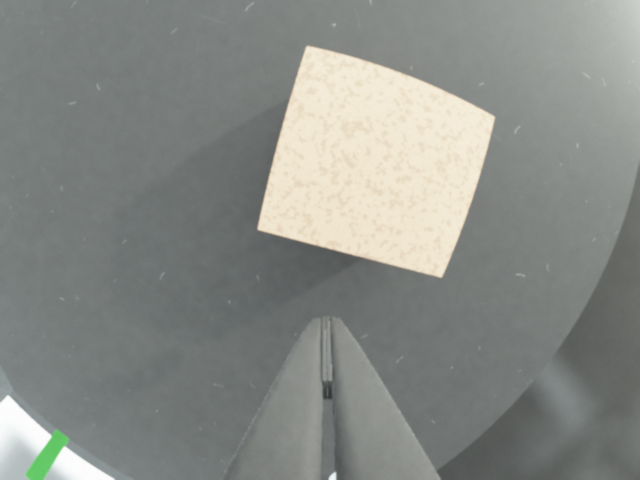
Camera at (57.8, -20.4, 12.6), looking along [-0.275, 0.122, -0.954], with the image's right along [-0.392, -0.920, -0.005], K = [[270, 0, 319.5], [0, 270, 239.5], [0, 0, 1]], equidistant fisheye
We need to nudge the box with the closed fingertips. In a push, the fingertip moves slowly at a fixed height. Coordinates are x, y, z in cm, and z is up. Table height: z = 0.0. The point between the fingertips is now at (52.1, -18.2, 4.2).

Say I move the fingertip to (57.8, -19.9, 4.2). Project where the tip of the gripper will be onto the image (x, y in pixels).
(304, 162)

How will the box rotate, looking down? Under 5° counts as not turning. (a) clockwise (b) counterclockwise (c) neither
a

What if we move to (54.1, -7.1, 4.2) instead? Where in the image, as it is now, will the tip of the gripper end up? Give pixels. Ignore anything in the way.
(116, 346)

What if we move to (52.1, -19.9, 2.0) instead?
(360, 284)
